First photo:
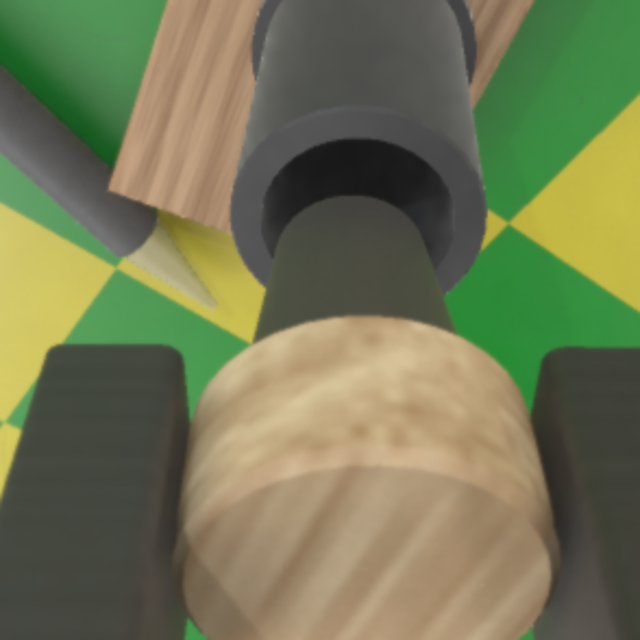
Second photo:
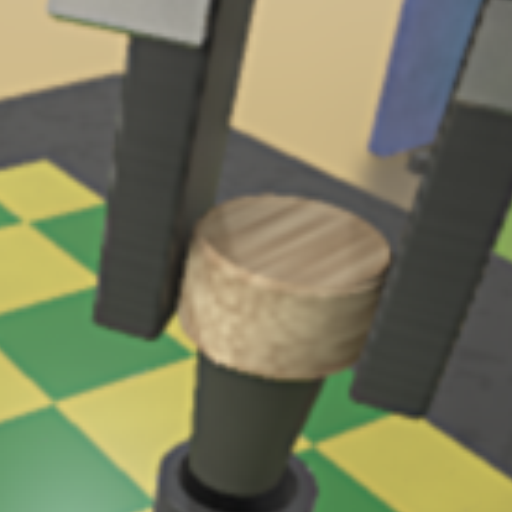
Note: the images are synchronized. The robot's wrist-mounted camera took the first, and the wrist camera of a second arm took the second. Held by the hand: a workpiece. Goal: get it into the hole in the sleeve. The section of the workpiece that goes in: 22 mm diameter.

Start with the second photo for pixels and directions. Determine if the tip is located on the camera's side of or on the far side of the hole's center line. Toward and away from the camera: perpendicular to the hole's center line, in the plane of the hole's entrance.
camera's side
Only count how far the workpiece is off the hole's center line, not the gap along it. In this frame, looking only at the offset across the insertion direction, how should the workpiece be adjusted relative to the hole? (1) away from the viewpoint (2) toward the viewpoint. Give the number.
1
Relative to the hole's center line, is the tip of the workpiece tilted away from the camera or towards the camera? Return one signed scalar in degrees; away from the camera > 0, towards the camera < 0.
0
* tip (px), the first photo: [350, 259]
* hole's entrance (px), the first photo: [357, 224]
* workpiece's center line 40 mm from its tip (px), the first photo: [363, 539]
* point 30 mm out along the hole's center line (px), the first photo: [351, 403]
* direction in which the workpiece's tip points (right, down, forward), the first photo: [0.01, -0.63, 0.78]
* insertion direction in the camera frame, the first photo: [0.06, -0.63, 0.77]
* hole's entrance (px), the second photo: [237, 478]
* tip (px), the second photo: [234, 464]
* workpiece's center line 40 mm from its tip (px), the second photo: [286, 268]
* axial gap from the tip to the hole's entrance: 4.4 mm
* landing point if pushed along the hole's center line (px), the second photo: [231, 483]
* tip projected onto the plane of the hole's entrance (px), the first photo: [351, 238]
